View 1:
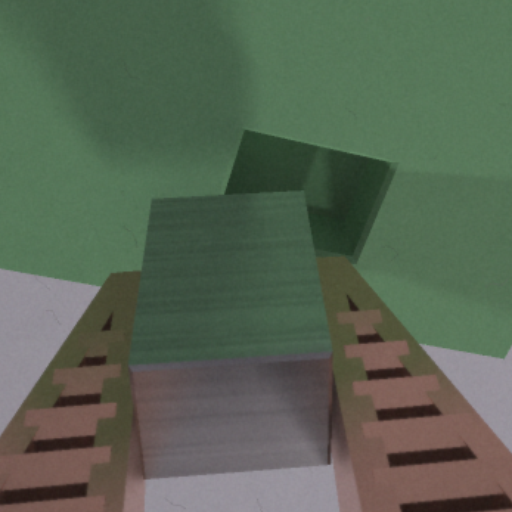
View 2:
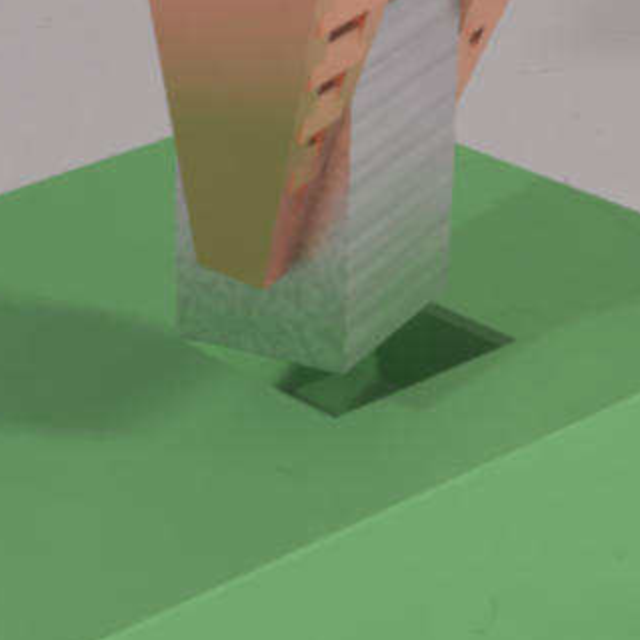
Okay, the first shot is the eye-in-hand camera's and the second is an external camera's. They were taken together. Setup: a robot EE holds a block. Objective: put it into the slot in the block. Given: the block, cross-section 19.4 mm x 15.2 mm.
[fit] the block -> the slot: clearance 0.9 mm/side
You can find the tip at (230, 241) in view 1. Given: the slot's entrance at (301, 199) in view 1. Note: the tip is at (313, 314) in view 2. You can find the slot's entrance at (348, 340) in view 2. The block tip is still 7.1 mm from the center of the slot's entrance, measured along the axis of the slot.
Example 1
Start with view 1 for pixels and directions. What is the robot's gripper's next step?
Swing the block's rear end 3° away from the camera, pivoting on its tip. Roll it 17° clockwise, as seen from its rear end. Move the block 10.0 mm right and 0.9 mm towards the camera. Then slide it straight in.
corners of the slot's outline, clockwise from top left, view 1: (244, 132), (392, 165), (353, 259), (213, 231)
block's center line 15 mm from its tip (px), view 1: (232, 318)
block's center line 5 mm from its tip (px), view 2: (314, 260)
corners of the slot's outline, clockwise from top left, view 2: (193, 341), (361, 275), (505, 339), (334, 412)
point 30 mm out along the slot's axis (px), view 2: (370, 21)
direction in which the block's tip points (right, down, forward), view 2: [0.08, 0.91, 0.40]
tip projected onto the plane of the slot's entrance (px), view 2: (309, 388)
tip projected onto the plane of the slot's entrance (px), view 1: (230, 209)
